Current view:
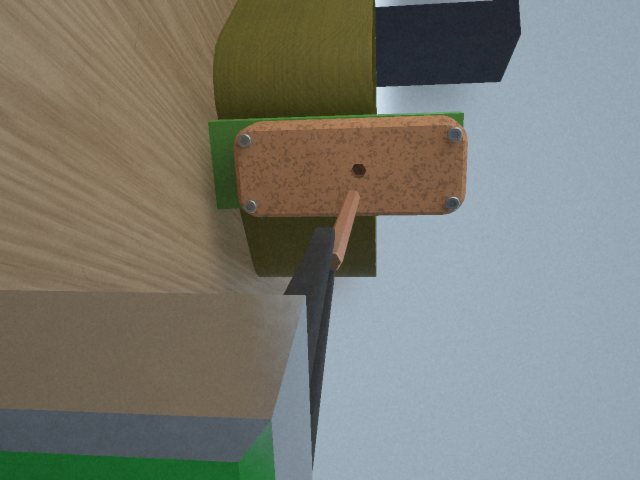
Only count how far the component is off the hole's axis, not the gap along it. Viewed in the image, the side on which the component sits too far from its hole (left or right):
Left
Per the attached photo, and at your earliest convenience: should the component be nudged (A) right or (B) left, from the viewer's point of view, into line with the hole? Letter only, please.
A
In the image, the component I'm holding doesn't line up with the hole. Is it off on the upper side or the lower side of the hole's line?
lower
